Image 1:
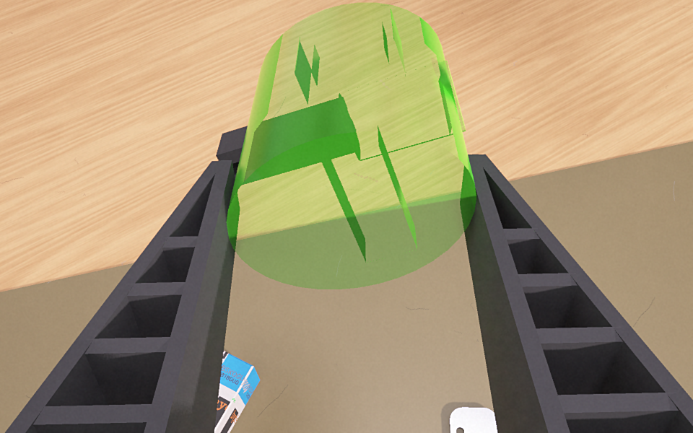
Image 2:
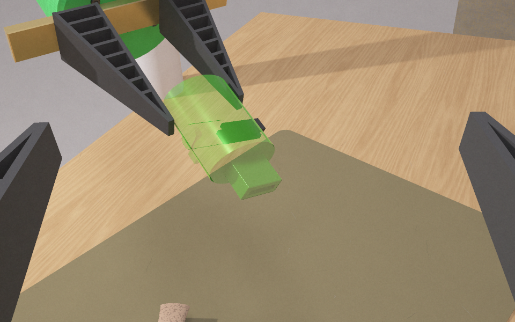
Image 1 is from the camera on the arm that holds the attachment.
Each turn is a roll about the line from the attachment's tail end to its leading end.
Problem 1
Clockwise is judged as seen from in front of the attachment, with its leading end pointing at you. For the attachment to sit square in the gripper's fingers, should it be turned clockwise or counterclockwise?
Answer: Counterclockwise
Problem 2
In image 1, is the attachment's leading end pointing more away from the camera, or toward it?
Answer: Away
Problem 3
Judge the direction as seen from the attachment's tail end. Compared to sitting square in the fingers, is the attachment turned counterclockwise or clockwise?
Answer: Counterclockwise
